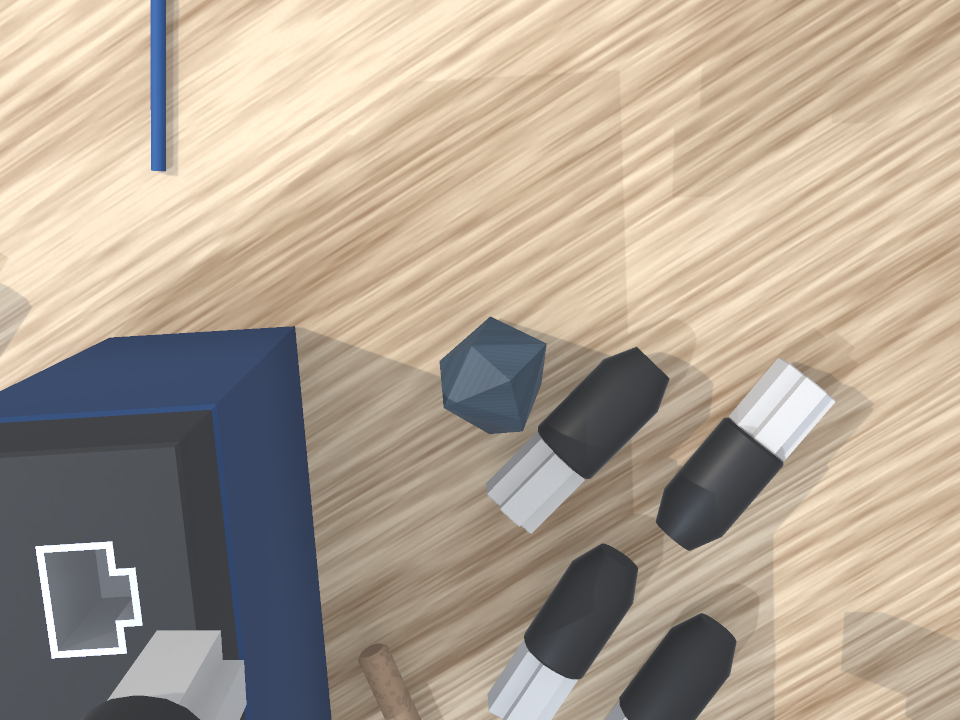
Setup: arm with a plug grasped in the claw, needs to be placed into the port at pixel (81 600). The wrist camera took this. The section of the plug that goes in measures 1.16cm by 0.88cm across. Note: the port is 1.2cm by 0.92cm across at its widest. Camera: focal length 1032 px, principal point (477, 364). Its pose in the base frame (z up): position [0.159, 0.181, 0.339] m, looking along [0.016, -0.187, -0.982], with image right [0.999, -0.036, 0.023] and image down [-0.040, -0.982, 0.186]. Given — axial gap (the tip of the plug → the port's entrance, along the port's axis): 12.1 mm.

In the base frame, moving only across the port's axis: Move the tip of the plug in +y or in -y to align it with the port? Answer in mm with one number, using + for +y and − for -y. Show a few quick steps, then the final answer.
Move right ≈ -15.4 mm, along [1.00, -0.04, 0.00]
Move down in the image ≈ -3.8 mm, along [-0.04, -1.00, 0.00]
y: -15.4 × -0.04 + -3.8 × -1.0 = 4.4 mm
So: 4.4
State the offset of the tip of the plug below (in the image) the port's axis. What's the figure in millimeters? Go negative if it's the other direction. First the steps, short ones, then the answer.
Tip at (192, 681), port at (81, 600)
Gap along the axis ≈ 12.1 mm
Pushed straight in, it lands at (218, 630)
Its miss has a component of 31.3 px down in the image
Scale that way ≈ 8.17 px/mm
Offset = 31.3 / 8.17 = 3.8 mm
So: 3.8
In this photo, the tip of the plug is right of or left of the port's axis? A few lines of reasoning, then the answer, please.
Tip at (192, 681), port at (81, 600)
Gap along the axis ≈ 12.1 mm
Pushed straight in, it lands at (218, 630)
Its miss has a component of 135.2 px right
Scale that way ≈ 8.76 px/mm
Offset = 135.2 / 8.76 = 15.4 mm
So: right
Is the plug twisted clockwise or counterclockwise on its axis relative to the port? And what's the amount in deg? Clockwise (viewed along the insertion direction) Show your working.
Across its tip, its midline runs from (150, 681) to (235, 681)
Matched to the port, that would run from (150, 683) to (235, 679)
So it's rolled about 3° clockwise
So: clockwise, 3°
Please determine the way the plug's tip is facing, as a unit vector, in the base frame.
[0.03, 0.00, -1.00]
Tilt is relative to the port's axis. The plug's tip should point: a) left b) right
a
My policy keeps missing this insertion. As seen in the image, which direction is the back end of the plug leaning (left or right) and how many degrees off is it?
Left, 2 degrees
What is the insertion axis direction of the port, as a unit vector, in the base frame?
[0.00, 0.00, -1.00]
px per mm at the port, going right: 8.8
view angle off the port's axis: 30°
